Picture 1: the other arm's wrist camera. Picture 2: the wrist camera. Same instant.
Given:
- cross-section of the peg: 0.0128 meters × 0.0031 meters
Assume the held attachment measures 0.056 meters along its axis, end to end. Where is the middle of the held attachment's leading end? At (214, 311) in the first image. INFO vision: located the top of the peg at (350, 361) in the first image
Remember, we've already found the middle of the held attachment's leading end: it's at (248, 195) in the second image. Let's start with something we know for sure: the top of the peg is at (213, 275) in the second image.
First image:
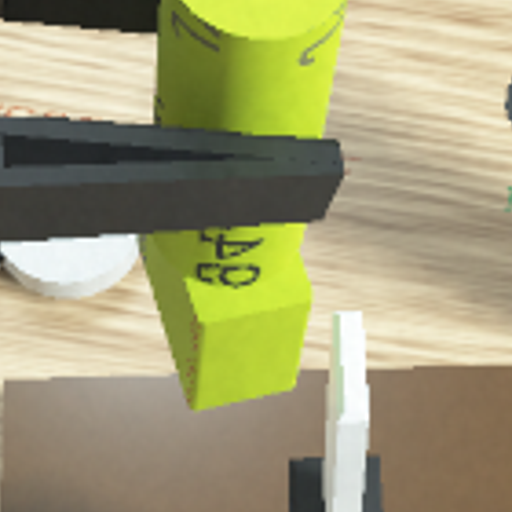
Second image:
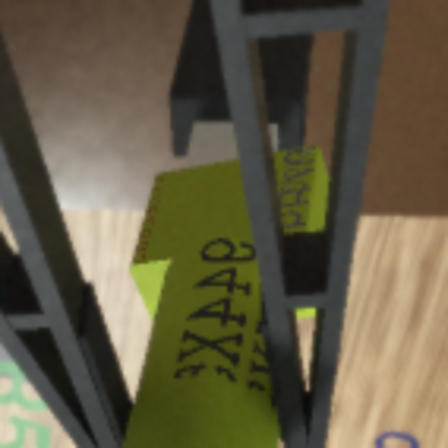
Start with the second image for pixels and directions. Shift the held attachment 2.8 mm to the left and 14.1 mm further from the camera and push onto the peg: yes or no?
No. Tilt the held attachment's rear end 5.1 degrees nearer to the camera, pivoting on its leading end. Turn it 14.7 degrees clockwise, as seen from its rear end. Then make that move, and slide it straight on.
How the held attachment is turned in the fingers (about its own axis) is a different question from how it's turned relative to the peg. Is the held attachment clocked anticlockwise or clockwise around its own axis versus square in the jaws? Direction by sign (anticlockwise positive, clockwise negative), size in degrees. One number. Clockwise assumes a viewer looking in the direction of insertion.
9.9
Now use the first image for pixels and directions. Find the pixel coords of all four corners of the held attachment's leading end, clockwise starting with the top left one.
(134, 236), (238, 214), (297, 389), (189, 413)
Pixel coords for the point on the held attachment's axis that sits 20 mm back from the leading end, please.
(227, 205)
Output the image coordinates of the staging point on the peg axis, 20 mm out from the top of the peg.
(357, 252)
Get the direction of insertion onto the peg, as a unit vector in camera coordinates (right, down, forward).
[-0.03, 0.47, 0.88]
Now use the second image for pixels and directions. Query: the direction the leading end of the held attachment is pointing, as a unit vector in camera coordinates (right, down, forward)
[0.06, -0.69, 0.72]
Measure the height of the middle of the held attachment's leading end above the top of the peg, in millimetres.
2.1
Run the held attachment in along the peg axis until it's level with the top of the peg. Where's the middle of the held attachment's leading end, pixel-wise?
(249, 186)
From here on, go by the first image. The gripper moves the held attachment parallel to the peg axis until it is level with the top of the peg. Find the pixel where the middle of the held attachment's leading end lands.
(215, 322)
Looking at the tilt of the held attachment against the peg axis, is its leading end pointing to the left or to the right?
left
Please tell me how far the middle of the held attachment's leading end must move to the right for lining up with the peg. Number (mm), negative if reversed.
13.7
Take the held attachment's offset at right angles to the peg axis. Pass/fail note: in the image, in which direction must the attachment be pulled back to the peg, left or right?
Right
